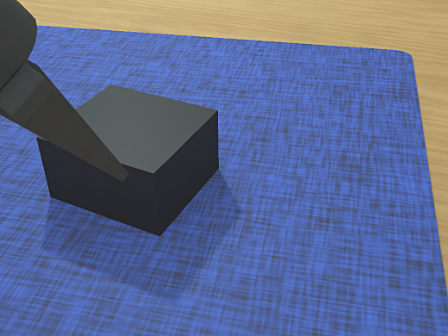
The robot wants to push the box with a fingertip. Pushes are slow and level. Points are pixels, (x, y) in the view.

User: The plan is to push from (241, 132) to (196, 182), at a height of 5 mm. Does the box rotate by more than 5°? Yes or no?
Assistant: Yes
